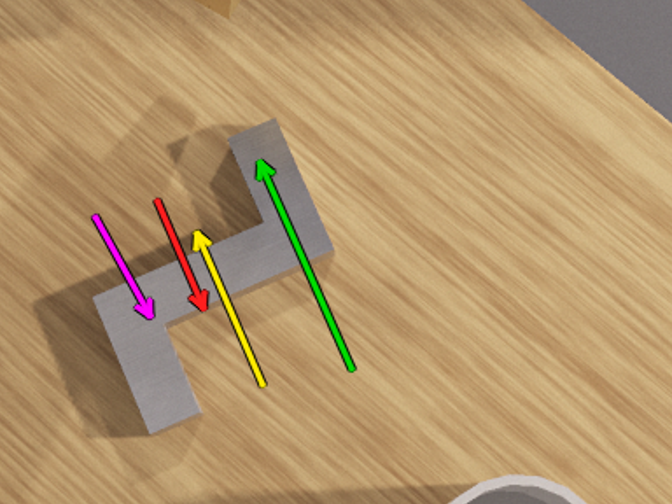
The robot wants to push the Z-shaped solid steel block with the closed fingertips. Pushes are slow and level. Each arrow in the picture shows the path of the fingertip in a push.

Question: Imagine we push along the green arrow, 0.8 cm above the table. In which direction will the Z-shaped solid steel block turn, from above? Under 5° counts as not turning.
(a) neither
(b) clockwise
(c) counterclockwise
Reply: c
